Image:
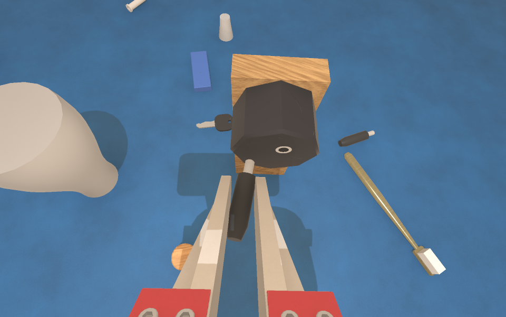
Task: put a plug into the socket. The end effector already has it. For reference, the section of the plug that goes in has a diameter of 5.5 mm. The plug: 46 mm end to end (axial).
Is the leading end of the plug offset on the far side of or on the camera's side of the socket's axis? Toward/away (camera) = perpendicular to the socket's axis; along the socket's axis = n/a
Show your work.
Tip at [250, 160], socket at [283, 149]
Gap along the axis ≈ 3.2 mm
Pushed straight in, it lands at [250, 155]
Its miss has a component of 6.0 px away from the camera
Scale that way ≈ 0.71 px/mm
Offset = 6.0 / 0.71 = 8.5 mm
Final answer: Far side
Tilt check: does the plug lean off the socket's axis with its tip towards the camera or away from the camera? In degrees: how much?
Away, 9 degrees
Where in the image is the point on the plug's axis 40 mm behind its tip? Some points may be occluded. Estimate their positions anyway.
[236, 227]
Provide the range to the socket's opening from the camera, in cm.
13.7 cm
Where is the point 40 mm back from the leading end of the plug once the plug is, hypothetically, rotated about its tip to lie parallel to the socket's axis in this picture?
[248, 230]
